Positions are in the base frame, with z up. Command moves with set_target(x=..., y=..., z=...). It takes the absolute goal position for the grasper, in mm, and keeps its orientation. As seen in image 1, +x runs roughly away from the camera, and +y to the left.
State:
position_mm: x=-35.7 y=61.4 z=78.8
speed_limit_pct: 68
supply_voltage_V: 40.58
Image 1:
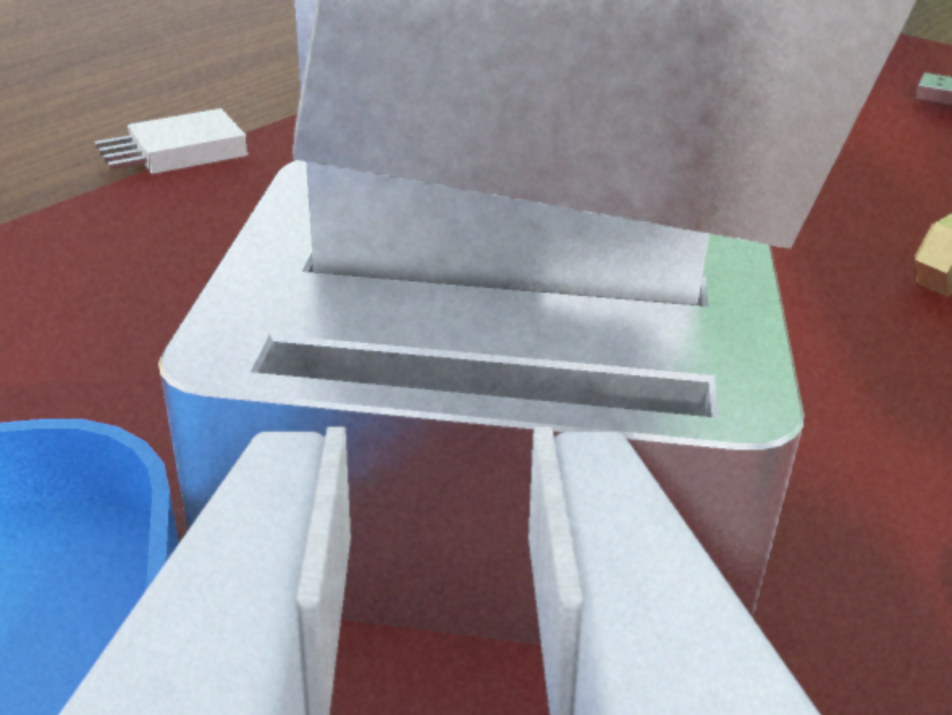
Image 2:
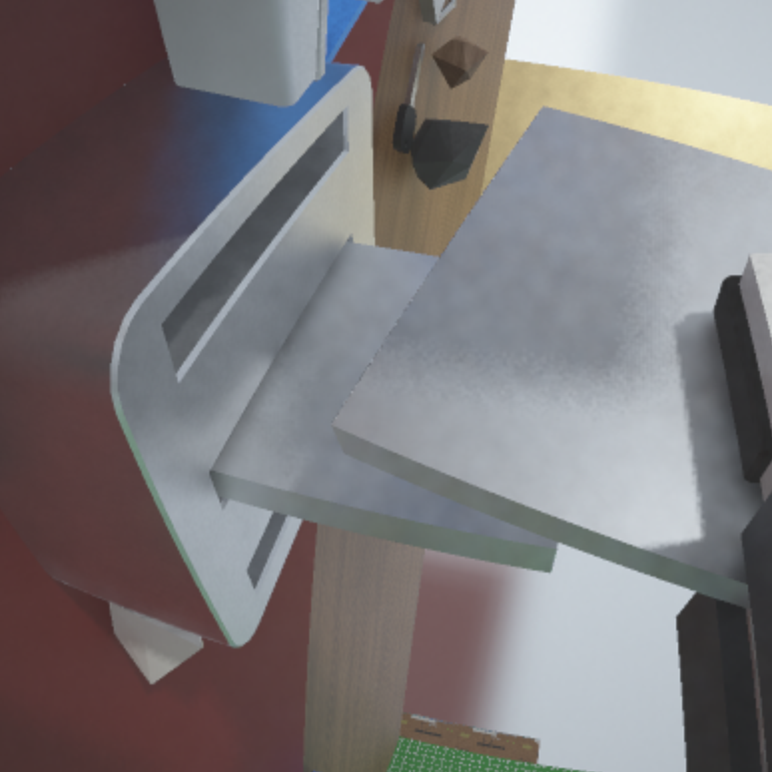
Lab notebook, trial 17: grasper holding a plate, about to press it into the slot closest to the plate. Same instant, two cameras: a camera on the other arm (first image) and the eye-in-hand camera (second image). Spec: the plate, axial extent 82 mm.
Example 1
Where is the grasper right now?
x=-35.7 y=61.4 z=78.8

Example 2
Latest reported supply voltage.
40.58 V
